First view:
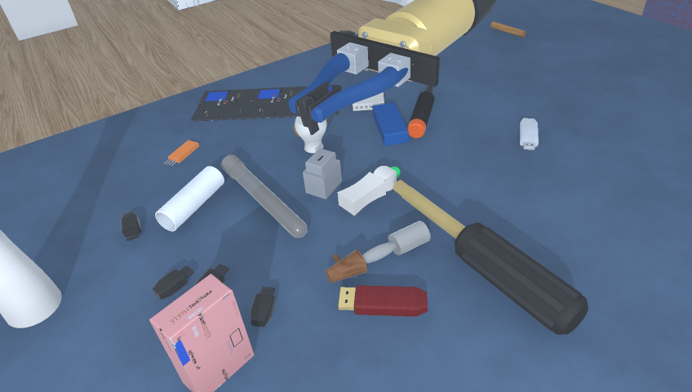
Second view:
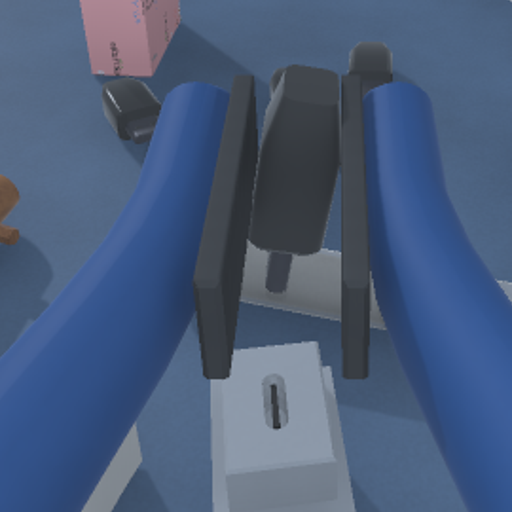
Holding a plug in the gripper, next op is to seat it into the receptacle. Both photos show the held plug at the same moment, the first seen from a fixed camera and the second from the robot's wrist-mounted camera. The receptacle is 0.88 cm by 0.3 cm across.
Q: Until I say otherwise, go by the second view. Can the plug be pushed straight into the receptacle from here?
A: No. Tilt the plug's top 10° left, pivoting on its tip. Turn it 8° counterclockwise, as seen from its top. Shift the plug 1.1 mm left and 0.9 mm to the near side. Then slide it straight in.
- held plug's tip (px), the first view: x=315, y=132
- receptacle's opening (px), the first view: x=320, y=157
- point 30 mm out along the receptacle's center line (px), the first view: x=315, y=121
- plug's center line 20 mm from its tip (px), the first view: x=306, y=106
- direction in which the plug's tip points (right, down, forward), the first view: [0.23, 0.78, 0.58]
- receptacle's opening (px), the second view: x=275, y=400
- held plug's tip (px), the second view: x=277, y=270
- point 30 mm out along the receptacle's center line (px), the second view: x=264, y=218
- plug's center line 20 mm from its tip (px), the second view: x=304, y=125
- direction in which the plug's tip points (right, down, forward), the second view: [-0.18, 0.86, 0.48]
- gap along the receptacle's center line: 21.4 mm
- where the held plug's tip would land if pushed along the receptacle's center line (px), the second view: x=283, y=394
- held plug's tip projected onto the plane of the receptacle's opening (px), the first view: x=318, y=157
